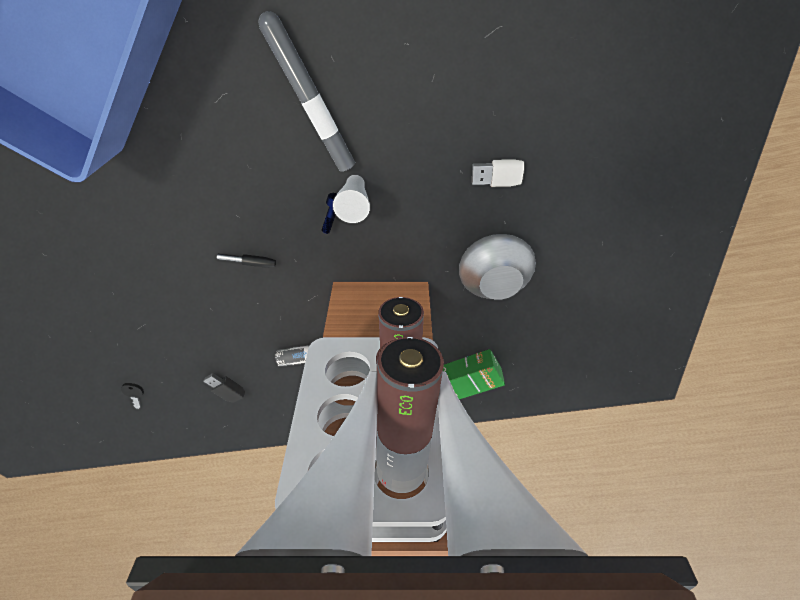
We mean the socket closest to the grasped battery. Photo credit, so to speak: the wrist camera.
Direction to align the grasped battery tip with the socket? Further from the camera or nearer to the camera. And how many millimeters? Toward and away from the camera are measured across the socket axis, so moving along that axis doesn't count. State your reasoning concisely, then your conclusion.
Tip at (401, 468), socket at (401, 471)
Gap along the axis ≈ 0.5 mm
Pushed straight in, it lands at (401, 469)
Its miss has a component of 1.6 px further from the camera
Scale that way ≈ 2.26 px/mm
Offset = 1.6 / 2.26 = 0.7 mm
=> nearer, 0.7 mm
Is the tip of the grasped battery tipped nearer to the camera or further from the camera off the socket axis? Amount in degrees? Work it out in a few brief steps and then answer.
If it were straight, the grasped battery would be seen about 27° from end-on
It's seen about 27° from end-on
Its rear end leans 27 - 27 = 0°
=> 0°
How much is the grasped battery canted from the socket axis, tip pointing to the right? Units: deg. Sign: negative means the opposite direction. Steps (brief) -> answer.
Tip at (401, 468)
50 mm back along its center line: (407, 397)
If it were straight, that would be at (401, 397)
The difference has a component of 5.8 px to the right
At about 2.88 px/mm, that's 5.8 / 2.88 = 2.0 mm
Its rear end leans asin(2.0 / 50) = 2° that way, so its tip points to the left
=> -2
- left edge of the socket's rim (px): (373, 470)
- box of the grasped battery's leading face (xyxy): [376, 446, 425, 493]
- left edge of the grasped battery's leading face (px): (376, 468)
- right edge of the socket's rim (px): (429, 471)
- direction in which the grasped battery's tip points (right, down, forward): [-0.04, 0.76, 0.65]
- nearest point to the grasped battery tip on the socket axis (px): (401, 470)
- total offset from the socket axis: 0.7 mm
